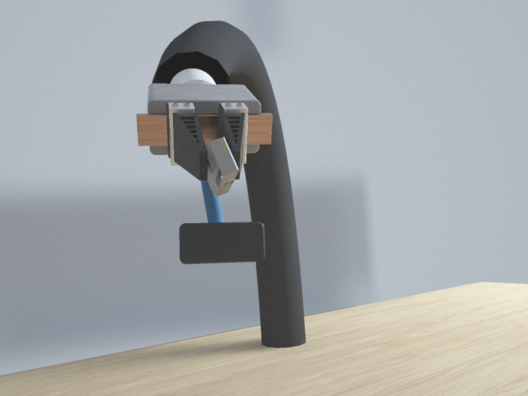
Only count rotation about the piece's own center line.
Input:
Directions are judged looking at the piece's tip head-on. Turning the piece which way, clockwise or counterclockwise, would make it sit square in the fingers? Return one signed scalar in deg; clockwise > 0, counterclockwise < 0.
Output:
19
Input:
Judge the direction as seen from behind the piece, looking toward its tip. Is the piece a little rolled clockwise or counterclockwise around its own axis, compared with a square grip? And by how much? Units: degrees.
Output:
19° clockwise
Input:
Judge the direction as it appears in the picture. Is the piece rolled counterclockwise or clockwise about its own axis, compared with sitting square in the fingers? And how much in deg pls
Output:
19° counterclockwise
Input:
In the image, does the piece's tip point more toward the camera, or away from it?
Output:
toward
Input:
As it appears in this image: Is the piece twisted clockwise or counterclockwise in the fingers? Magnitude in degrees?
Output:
19° counterclockwise
